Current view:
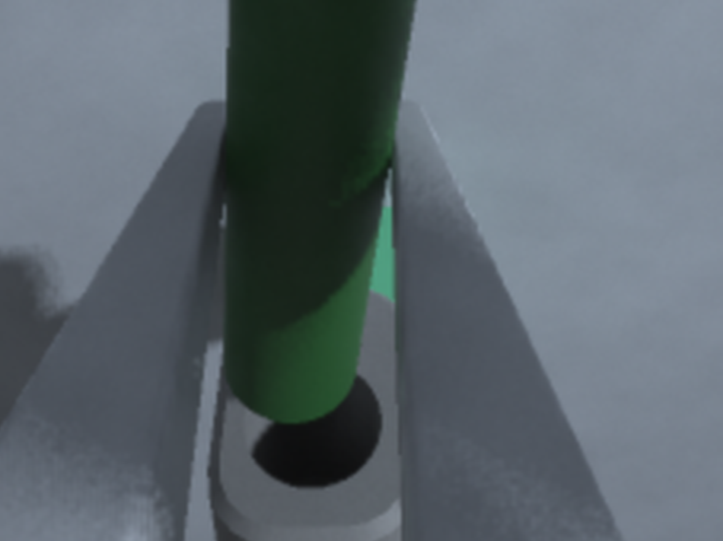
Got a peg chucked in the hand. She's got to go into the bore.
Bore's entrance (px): [312, 420]
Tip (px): [290, 358]
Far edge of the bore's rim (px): [309, 360]
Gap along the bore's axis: 10.7 mm
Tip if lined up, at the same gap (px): [311, 380]
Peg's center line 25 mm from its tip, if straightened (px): [284, 251]
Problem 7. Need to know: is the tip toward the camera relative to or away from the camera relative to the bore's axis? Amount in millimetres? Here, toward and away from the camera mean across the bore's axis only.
4.3 mm away
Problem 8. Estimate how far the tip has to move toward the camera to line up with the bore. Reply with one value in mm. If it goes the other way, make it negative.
4.3
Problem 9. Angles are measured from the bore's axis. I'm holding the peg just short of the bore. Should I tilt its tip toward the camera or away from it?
Toward the camera.
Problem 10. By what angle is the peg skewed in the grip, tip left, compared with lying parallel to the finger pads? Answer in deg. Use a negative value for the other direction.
5.0
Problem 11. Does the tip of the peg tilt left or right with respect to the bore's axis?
Left
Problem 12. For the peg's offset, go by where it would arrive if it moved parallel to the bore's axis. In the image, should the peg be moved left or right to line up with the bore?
Right
